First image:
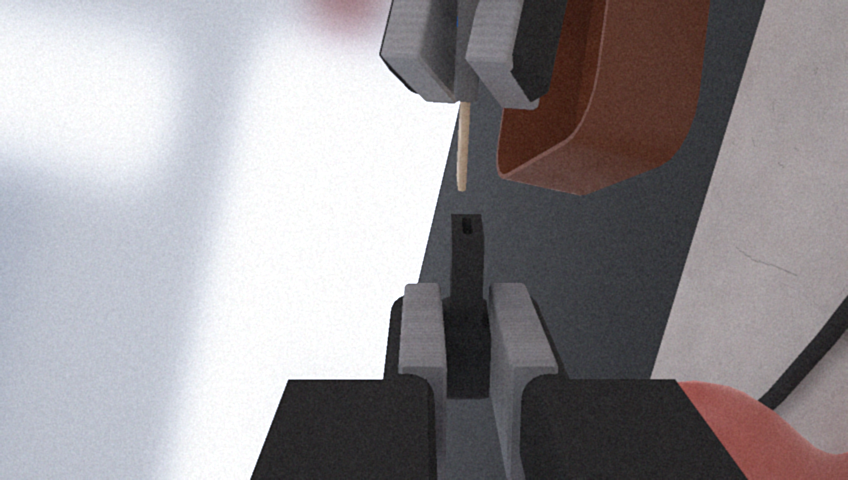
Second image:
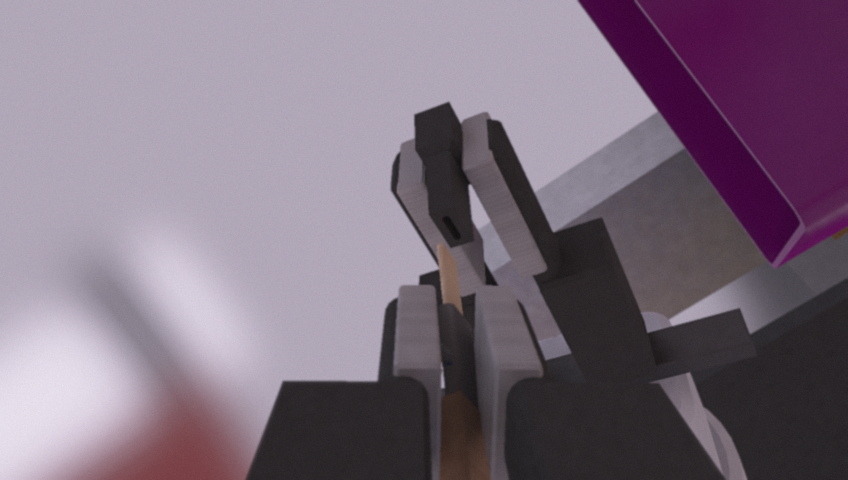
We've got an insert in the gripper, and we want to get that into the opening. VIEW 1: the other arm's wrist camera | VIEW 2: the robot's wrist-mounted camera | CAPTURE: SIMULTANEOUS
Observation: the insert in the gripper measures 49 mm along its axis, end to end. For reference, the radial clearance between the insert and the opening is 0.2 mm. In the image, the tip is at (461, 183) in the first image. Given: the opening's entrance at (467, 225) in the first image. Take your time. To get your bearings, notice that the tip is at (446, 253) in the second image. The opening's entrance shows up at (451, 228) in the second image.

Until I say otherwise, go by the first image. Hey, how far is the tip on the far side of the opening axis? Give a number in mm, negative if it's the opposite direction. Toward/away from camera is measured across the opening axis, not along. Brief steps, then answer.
The first image: tip at (461, 183), opening at (467, 225)
The second image: tip at (446, 253), opening at (451, 228)
Let g be the gap along the axis, d the offset away from the first image's camera, and s the offset to the right in the first image
s ≈ -1.1 mm
In the first image it looks 6.6 mm out along the axis: 0.93 g + 0.37 d = 6.6
In the second image it looks 4.6 mm out along the axis: 0.75 g - 0.64 d - 0.2 s = 4.6
Solving: g = 6.7 mm, d = 1.0 mm
Answer: 1.0
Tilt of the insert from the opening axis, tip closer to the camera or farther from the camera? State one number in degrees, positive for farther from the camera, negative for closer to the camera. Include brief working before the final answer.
Tip at (461, 183)
20 mm back along its center line: (467, 56)
If it were straight, that would be at (463, 55)
The difference has a component of 0.8 px closer to the camera
At about 1.15 px/mm, that's 0.8 / 1.15 = 0.7 mm
Its tail end leans asin(0.7 / 20) = 2° that way, so its tip points farther from the camera
Answer: 2
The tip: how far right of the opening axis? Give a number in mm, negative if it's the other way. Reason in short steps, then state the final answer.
Tip at (461, 183), opening at (467, 225)
Gap along the axis ≈ 6.7 mm
Pushed straight in, it lands at (460, 223)
Its miss has a component of 6.8 px left
Scale that way ≈ 6.22 px/mm
Offset = 6.8 / 6.22 = 1.1 mm
Answer: -1.1
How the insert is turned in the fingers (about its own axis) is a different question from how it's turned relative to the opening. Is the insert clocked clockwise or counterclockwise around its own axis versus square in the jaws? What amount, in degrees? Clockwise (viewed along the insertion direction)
26 deg counterclockwise
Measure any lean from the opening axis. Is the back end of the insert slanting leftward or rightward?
It slants rightward.
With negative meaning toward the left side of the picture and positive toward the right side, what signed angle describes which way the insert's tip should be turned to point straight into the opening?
+2°
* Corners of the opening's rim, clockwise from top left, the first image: (461, 217), (471, 217), (473, 234), (462, 234)
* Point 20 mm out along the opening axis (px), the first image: (469, 102)
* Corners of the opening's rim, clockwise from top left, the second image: (440, 217), (448, 215), (462, 238), (455, 240)
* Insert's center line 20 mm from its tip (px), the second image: (457, 346)
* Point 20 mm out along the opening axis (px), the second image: (458, 313)
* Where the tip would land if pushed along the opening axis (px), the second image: (444, 226)
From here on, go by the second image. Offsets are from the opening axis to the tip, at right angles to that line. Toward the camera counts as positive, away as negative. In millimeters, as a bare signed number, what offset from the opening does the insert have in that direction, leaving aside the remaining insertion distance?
0.7
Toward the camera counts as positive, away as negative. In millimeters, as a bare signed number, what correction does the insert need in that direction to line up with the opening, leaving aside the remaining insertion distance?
-0.7
